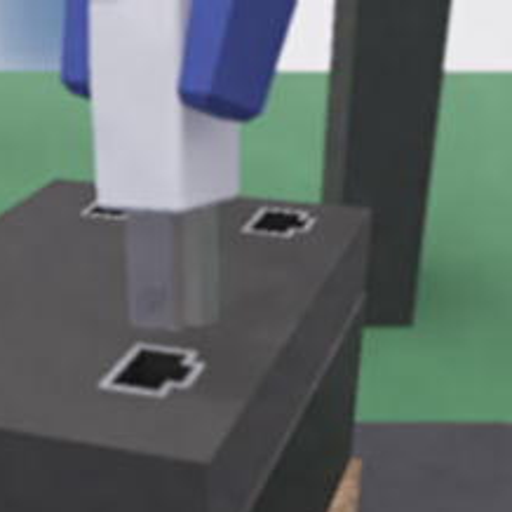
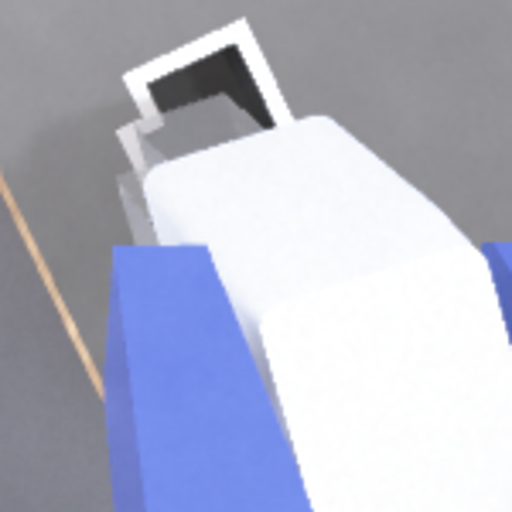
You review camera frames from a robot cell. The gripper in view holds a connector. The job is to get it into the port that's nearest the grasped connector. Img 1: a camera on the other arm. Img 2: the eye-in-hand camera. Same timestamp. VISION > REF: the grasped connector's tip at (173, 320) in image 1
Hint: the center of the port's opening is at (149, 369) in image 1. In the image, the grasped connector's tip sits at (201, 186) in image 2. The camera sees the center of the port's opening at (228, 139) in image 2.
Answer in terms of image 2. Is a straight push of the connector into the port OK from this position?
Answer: No. Tilt the connector's tail end 7.0 deg to the left and 6.0 deg toward the top of the picture, pivoting on its leading end. Roll it 8.8 deg anticlockwise, as seen from its tail end. Move the connector 3.1 mm to the right and 1.8 mm toward the top of the picture. Then guide it straight in.
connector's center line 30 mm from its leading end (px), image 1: (166, 74)
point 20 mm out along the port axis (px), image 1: (144, 226)
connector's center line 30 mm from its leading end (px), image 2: (354, 358)
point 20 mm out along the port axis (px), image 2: (282, 199)
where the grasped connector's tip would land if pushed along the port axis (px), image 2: (184, 164)
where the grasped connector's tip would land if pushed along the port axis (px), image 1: (174, 371)
